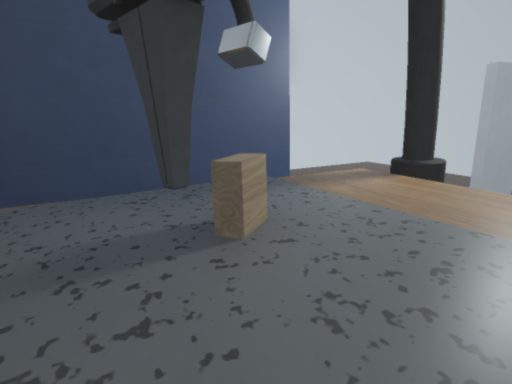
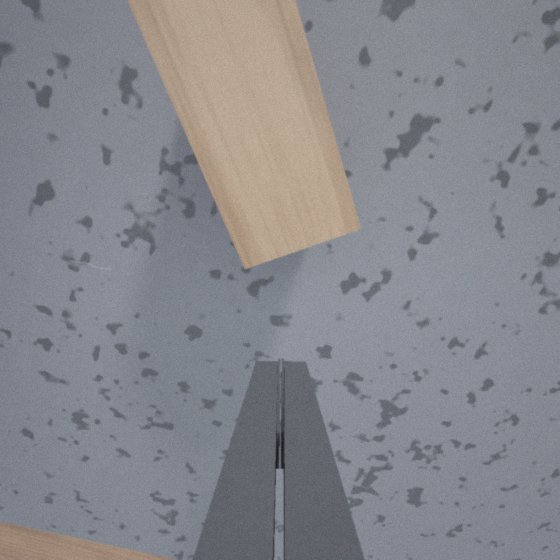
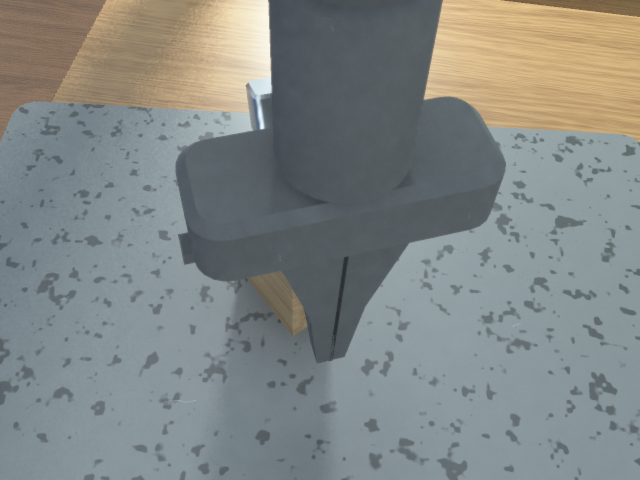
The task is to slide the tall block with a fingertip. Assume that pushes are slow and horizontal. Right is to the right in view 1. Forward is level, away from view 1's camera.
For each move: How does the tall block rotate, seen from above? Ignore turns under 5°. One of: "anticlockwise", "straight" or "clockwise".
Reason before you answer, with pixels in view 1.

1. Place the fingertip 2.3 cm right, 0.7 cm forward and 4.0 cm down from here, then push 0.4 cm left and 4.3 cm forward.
Center of mass: [241, 192]
Path: [213, 236] to [216, 218]
Looking along the push, its line passes 2.4 cm left of the center of mass.
Pushing on the left turns it clockwise.
Answer: clockwise
